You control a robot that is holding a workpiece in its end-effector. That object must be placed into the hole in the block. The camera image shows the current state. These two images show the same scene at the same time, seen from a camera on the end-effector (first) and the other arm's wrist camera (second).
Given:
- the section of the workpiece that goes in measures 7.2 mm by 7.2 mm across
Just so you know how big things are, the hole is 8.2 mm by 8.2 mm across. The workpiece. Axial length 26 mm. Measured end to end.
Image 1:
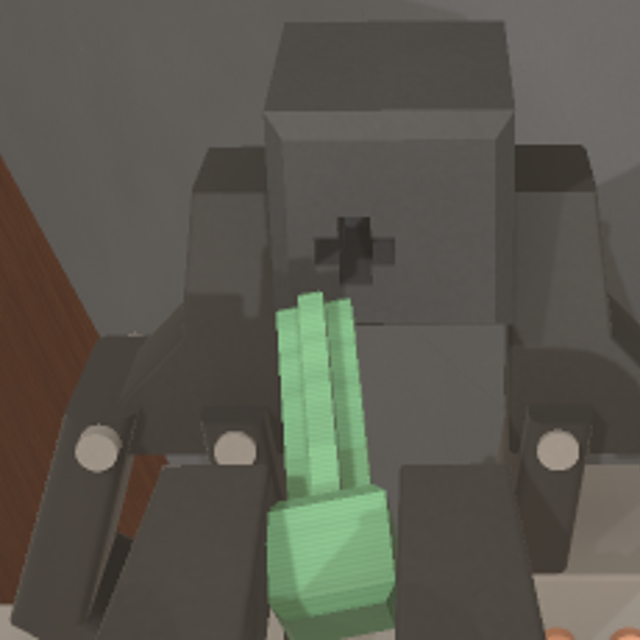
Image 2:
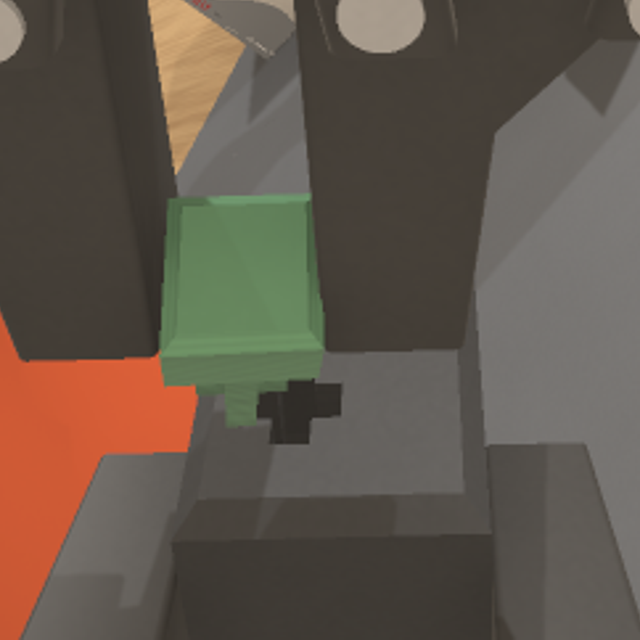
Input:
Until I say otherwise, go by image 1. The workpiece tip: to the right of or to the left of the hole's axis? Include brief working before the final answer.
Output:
Tip at [314, 307], hole at [354, 251]
Gap along the axis ≈ 5.4 mm
Pushed straight in, it lands at [319, 270]
Its miss has a component of 32.8 px to the left
Scale that way ≈ 9.94 px/mm
Offset = 32.8 / 9.94 = 3.3 mm
Final answer: left

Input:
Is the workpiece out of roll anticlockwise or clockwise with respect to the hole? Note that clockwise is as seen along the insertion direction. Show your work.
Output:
Across its tip, its midline runs from [278, 314] to [351, 301]
Matched to the hole, that would run from [277, 312] to [351, 302]
So it's rolled about 6° anticlockwise
Final answer: anticlockwise

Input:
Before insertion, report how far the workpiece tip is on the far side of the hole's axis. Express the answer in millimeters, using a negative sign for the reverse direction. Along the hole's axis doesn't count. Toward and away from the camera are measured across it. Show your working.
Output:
Image 1: tip at [314, 307], hole at [354, 251]
Image 2: tip at [241, 379], hole at [293, 400]
Let g be the gap along the axis, d the offset away from image 1's camera, and s the offset to the right in image 1
s ≈ -3.3 mm
In image 1 it looks 5.3 mm out along the axis: 0.62 g + 0.79 d + 0.02 s = 5.3
In image 2 it looks 2.3 mm out along the axis: 0.63 g - 0.74 d - 0.24 s = 2.3
Solving: g = 5.4 mm, d = 2.6 mm
Final answer: 2.6

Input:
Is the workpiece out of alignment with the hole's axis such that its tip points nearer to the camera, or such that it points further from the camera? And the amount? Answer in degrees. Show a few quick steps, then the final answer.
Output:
If it were straight, the workpiece would be seen about 40° from end-on
It's seen about 65° from end-on
Its rear end leans 65 - 40 = 25° further from the camera, so its tip points nearer to the camera
Final answer: nearer, 25°

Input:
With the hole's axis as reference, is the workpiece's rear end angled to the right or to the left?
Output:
right

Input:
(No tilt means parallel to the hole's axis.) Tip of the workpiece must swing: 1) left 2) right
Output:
2
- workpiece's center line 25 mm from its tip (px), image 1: [340, 605]
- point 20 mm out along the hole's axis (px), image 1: [340, 406]
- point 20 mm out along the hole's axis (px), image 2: [273, 221]
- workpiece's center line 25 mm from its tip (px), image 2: [243, 273]
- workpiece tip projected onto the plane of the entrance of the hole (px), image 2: [247, 424]

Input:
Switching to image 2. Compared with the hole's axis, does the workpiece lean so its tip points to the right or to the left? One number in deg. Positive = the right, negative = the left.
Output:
-3

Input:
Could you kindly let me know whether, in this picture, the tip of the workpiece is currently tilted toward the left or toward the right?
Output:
The tip is tilted toward the left.
